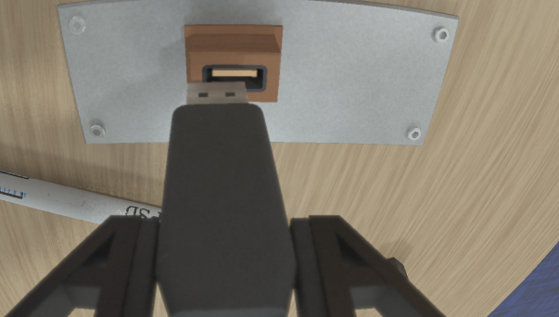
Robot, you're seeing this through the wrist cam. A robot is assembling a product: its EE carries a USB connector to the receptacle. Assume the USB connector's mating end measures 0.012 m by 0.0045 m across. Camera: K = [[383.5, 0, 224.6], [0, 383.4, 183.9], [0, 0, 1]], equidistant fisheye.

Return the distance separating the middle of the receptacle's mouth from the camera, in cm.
8.5 cm
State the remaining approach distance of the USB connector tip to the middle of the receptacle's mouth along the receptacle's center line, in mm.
3.4 mm
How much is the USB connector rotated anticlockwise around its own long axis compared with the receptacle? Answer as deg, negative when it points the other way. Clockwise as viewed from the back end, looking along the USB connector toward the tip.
0
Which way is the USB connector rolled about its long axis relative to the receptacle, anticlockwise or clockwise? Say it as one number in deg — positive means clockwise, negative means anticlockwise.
0
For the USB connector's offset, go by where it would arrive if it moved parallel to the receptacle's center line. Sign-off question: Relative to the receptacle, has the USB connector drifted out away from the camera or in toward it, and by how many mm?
Out away from the camera, 1.4 mm
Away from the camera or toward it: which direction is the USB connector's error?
Away from the camera.
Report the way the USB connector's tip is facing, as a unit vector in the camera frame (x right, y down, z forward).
[-0.04, -0.67, 0.74]
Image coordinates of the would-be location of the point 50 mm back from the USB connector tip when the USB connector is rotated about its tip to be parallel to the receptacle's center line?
(208, 298)
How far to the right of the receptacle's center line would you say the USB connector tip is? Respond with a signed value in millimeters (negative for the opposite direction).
-4.0
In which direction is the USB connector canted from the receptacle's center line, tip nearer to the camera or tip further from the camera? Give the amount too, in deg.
Nearer, 2°
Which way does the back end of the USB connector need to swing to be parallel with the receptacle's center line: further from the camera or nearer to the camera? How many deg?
Nearer, 2°
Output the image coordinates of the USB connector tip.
(216, 90)
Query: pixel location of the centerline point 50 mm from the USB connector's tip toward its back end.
(228, 304)
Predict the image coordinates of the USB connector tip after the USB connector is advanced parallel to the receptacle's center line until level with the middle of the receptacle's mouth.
(216, 84)
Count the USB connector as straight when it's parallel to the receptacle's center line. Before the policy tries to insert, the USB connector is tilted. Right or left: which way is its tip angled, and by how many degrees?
Left, 3 degrees
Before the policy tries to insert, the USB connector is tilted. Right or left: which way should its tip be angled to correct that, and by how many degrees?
Right, 3 degrees
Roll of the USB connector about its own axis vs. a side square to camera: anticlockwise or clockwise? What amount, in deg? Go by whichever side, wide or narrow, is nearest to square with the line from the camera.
Clockwise, 2°
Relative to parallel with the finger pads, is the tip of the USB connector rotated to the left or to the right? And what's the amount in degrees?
Left, 3°
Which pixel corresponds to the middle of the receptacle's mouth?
(234, 78)
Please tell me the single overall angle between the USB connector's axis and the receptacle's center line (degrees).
3°
